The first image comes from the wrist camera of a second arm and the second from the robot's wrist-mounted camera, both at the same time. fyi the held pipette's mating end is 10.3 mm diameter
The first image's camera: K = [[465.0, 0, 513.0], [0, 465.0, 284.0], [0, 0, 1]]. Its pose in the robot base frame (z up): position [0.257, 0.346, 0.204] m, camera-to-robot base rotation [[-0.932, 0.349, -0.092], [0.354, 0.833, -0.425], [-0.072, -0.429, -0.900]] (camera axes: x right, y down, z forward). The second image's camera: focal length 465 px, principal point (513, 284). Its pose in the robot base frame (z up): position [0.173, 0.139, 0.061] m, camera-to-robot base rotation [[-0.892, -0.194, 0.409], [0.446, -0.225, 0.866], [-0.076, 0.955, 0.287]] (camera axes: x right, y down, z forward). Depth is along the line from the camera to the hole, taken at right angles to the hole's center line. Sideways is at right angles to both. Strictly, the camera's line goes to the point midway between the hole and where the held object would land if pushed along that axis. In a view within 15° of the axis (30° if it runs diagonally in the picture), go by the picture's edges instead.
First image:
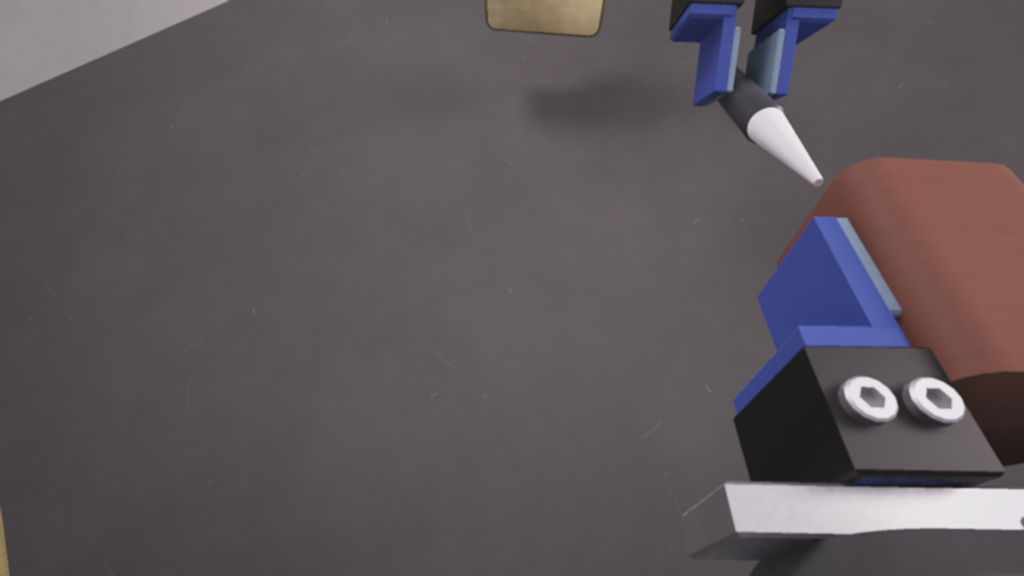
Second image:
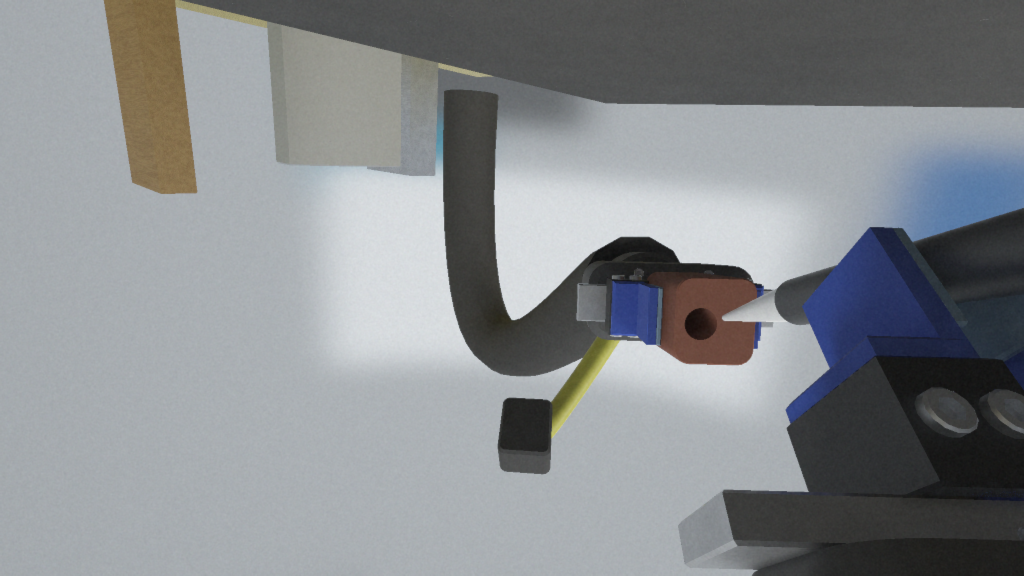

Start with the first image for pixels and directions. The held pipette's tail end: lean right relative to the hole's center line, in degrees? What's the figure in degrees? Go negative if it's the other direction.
-9

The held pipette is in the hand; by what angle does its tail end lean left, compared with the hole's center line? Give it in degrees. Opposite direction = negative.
9

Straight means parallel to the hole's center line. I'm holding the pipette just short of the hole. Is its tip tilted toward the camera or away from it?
Toward the camera.

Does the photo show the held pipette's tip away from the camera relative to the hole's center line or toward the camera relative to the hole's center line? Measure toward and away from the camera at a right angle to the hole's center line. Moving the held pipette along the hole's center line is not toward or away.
Away

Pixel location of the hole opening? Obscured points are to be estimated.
(854, 220)

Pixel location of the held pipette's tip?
(818, 182)

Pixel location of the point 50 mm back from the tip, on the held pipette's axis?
(754, 113)

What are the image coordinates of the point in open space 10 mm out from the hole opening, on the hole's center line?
(837, 187)

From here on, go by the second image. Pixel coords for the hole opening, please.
(700, 324)

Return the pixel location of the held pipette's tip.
(725, 317)

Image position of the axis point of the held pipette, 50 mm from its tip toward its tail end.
(825, 295)

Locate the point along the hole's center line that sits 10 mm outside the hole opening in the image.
(711, 328)

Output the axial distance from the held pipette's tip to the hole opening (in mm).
18 mm

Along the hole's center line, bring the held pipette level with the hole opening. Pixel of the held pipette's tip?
(703, 311)

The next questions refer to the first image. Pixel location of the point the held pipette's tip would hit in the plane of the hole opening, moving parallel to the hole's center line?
(844, 237)

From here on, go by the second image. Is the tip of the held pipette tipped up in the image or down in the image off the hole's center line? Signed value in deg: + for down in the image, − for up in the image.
14

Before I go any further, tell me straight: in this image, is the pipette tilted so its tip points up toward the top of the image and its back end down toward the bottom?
No
